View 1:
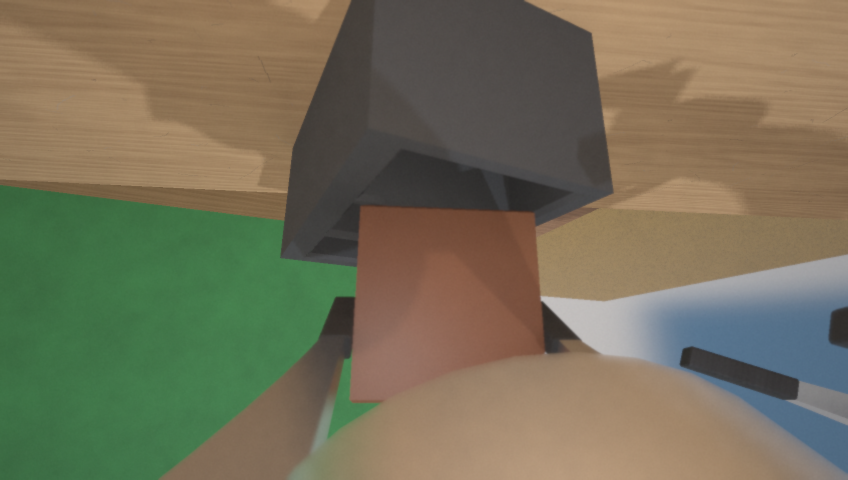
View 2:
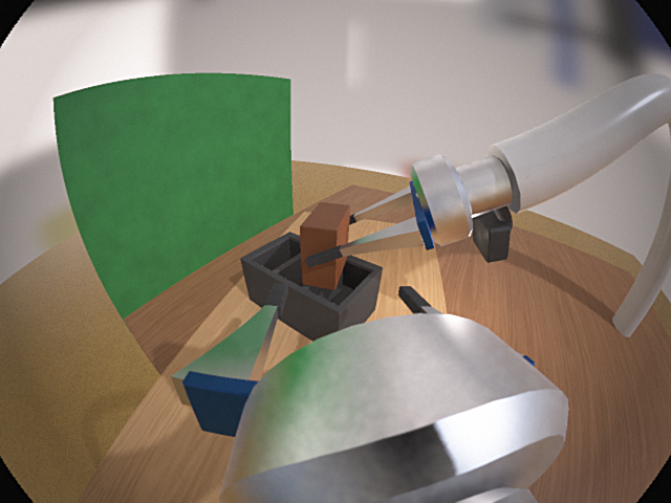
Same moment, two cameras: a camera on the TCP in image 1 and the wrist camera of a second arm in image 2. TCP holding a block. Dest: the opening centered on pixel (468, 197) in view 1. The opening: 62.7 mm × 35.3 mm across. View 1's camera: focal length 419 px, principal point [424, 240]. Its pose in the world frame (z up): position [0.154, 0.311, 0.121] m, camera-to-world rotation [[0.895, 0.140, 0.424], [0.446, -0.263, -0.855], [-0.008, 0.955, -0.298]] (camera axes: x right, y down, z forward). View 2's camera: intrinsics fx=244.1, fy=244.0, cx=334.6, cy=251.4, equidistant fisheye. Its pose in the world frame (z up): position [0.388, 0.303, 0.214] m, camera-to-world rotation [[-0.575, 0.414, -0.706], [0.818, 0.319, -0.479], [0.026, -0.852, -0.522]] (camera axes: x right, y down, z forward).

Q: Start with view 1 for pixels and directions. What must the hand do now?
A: Twist the block 21.7° clockwise, as seen from its back end. Move the block 9.1 mm right and 15.2 mm closer to the camera. Then guide it straight in.
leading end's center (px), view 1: [442, 222]
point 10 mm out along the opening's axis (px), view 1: [469, 225]
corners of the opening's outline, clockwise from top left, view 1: [404, 153], [577, 196], [510, 227], [362, 199]
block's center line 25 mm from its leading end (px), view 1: [443, 289]
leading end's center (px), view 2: [326, 270]
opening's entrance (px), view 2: [341, 279]
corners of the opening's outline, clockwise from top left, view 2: [307, 288], [343, 259], [371, 270], [337, 303]
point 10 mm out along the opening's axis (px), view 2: [341, 270]
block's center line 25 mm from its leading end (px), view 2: [327, 249]
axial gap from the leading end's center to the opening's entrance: 3.3 mm
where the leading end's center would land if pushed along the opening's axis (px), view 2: [326, 272]
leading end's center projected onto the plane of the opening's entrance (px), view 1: [442, 214]
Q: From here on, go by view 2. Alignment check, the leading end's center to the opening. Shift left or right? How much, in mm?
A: 14.6 mm right
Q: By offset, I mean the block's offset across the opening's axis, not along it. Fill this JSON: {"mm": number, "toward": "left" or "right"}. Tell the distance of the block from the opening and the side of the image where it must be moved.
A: {"mm": 14.6, "toward": "right"}
